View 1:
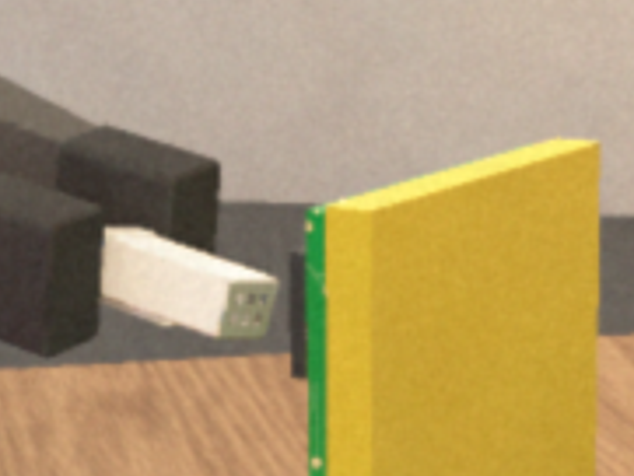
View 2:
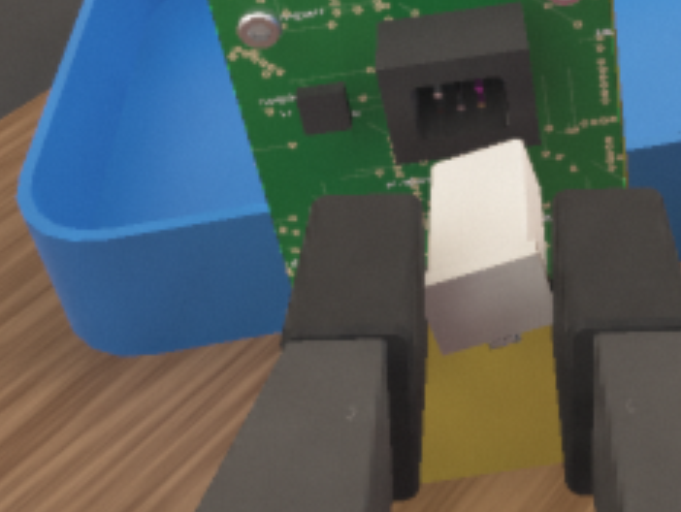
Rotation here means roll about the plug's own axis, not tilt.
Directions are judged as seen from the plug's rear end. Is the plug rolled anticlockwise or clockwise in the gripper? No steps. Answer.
Anticlockwise
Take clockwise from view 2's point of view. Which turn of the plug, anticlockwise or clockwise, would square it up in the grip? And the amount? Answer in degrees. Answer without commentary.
18° clockwise
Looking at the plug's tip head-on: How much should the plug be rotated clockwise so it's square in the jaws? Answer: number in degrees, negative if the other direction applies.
-18
